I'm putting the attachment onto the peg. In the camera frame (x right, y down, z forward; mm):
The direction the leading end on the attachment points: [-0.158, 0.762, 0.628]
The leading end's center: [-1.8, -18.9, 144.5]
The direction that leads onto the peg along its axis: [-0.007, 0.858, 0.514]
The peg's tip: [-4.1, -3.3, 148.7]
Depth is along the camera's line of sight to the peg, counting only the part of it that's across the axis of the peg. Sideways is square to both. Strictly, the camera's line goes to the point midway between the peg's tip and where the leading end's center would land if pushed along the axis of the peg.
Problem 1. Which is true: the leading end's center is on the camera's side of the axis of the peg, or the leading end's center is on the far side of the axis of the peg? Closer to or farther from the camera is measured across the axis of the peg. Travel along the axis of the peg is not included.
Far side
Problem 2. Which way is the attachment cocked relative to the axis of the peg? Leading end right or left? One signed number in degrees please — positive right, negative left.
-8.6
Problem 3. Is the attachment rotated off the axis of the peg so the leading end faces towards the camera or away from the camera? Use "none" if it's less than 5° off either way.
Away
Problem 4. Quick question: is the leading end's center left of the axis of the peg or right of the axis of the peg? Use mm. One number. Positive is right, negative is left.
2
